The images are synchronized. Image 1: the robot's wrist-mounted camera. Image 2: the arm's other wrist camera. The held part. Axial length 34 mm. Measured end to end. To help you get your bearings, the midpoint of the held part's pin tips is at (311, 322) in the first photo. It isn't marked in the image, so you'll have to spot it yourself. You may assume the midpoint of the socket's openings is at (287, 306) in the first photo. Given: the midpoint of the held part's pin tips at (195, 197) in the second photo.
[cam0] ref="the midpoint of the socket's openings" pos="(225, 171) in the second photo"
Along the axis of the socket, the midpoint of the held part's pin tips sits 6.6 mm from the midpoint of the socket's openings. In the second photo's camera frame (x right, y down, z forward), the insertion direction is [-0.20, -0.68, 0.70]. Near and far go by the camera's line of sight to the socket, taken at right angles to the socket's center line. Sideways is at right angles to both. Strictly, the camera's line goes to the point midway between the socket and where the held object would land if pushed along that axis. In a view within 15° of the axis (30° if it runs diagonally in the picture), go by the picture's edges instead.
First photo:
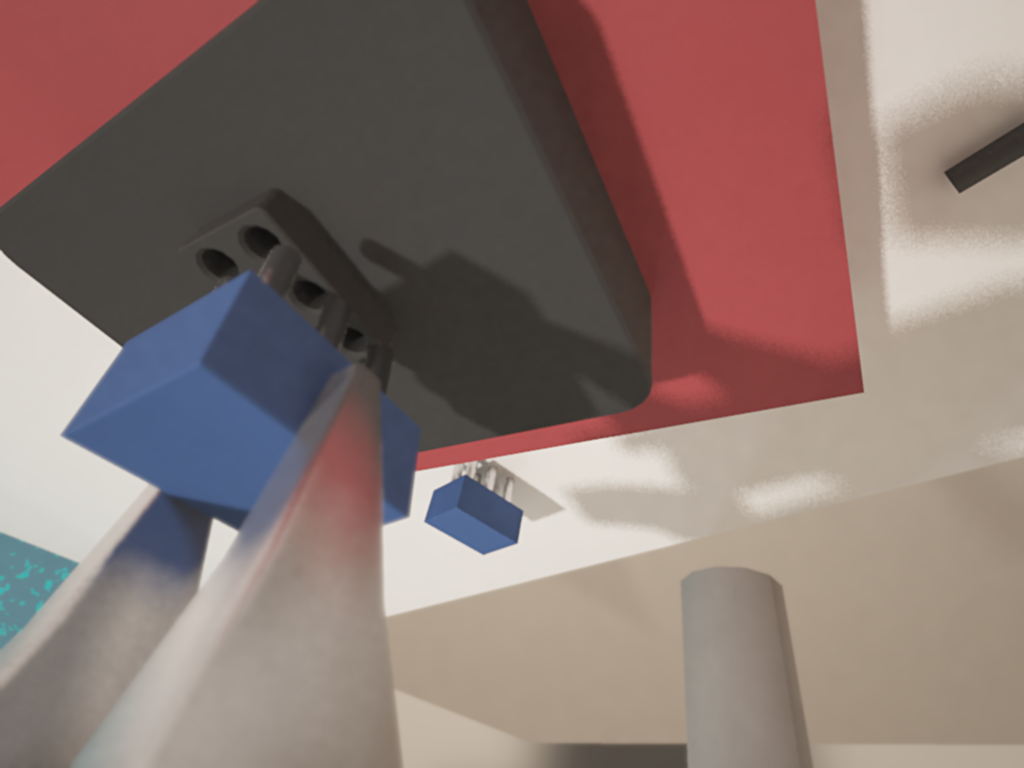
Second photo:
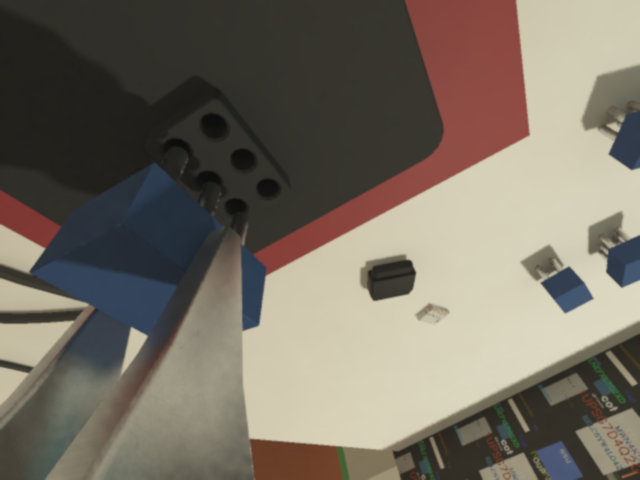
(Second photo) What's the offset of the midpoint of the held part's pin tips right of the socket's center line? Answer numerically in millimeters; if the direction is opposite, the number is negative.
-7.6
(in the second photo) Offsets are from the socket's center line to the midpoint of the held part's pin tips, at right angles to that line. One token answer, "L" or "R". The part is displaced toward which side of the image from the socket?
L
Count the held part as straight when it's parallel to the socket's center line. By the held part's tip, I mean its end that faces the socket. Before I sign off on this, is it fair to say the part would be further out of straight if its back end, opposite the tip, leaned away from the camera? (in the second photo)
Yes
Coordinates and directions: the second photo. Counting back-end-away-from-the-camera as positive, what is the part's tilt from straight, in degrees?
4 degrees
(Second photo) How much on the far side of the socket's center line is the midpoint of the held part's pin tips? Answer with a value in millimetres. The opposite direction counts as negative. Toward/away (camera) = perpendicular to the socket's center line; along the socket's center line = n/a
5.0
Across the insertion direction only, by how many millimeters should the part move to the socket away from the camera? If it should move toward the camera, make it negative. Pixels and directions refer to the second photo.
-5.0 mm
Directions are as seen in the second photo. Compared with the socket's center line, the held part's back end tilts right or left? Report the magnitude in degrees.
left, 10 deg
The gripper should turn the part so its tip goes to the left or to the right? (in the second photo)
So the tip goes to the left.
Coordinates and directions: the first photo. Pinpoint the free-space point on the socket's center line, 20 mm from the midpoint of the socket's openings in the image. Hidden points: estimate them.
(234, 382)
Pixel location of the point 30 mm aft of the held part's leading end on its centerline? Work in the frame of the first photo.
(260, 459)
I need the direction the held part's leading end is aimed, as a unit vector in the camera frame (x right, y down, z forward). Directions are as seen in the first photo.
[-0.02, -0.72, 0.70]
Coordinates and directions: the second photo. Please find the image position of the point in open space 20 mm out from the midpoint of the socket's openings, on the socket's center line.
(225, 217)
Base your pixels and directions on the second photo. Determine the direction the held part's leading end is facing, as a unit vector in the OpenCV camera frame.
[-0.02, -0.72, 0.70]
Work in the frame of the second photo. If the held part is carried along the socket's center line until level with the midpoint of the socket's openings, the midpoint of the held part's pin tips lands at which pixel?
(196, 183)
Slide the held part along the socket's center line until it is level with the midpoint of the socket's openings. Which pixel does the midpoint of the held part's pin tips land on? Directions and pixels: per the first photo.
(326, 299)
